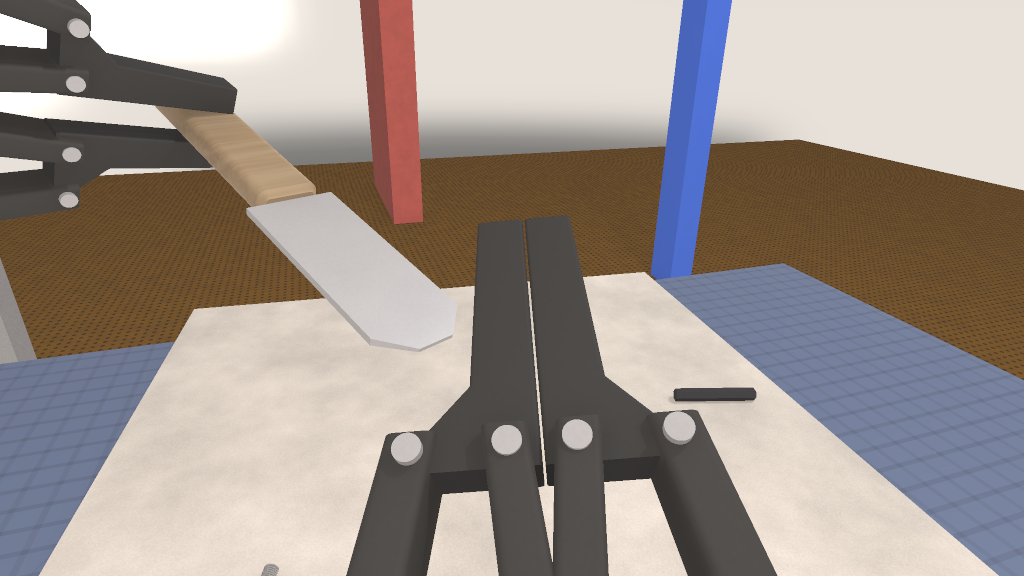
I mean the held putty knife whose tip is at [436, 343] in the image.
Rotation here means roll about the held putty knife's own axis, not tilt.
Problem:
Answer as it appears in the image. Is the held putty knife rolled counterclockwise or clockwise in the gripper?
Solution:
counterclockwise
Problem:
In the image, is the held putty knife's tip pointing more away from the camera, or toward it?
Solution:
toward
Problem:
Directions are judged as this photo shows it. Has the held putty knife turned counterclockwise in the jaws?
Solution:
yes
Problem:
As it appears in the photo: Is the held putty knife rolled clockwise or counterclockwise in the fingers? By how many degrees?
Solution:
12 deg counterclockwise
